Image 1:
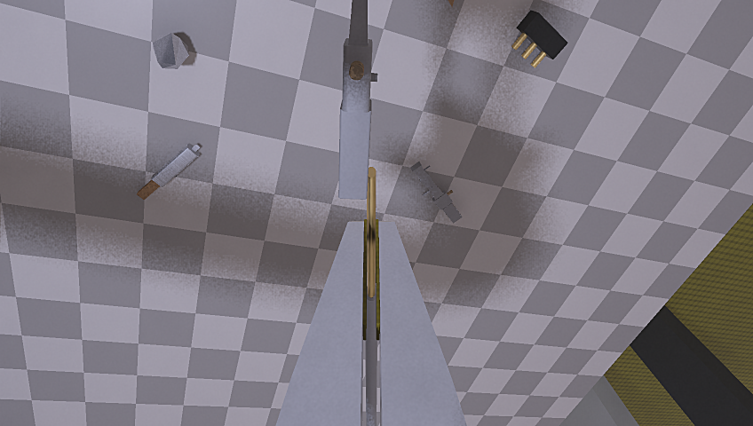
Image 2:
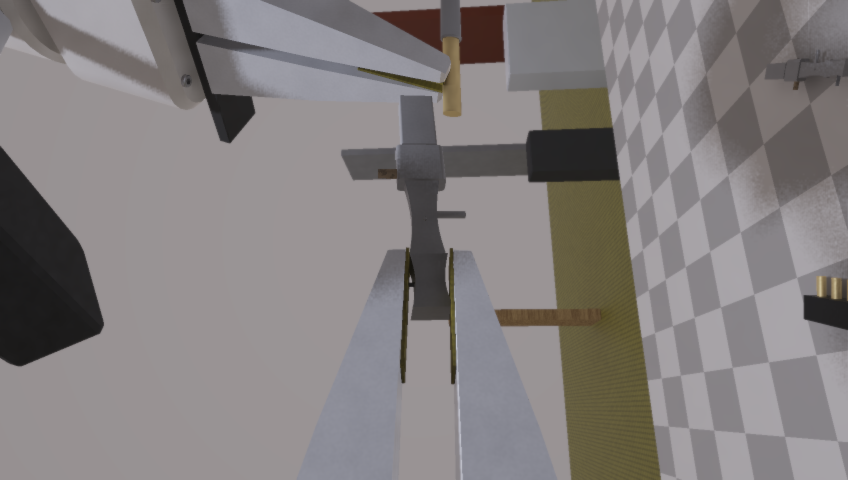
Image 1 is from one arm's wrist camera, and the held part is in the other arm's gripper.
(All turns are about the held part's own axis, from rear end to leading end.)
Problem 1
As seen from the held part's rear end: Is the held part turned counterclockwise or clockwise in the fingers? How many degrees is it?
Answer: clockwise, 5.3 degrees
